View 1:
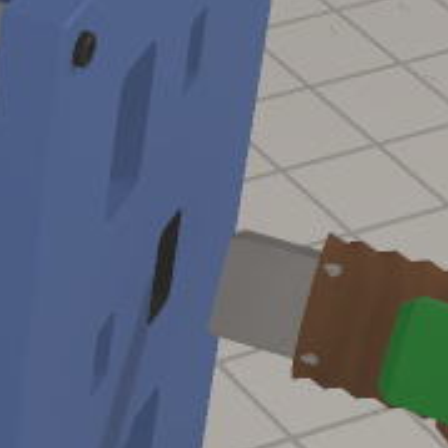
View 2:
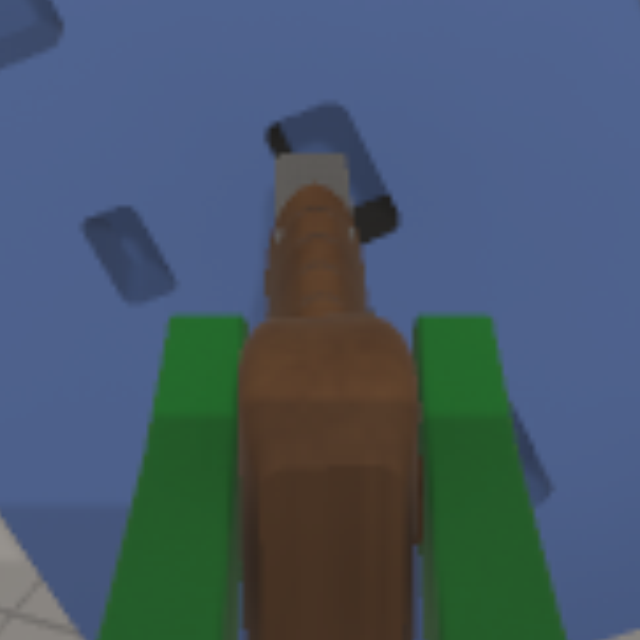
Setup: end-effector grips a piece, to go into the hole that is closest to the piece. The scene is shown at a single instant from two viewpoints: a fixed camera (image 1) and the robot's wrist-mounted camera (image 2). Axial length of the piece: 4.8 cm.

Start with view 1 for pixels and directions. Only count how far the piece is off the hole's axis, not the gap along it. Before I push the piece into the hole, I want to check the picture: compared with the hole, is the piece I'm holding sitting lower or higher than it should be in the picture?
higher
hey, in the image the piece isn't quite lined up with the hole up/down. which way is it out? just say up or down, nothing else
up
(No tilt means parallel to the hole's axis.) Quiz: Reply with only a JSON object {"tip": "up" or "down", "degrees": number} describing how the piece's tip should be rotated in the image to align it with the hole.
{"tip": "up", "degrees": 2}
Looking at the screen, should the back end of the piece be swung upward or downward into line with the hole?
downward
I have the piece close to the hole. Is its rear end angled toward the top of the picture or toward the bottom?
Top
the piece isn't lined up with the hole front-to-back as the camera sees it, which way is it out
forward, toward the camera
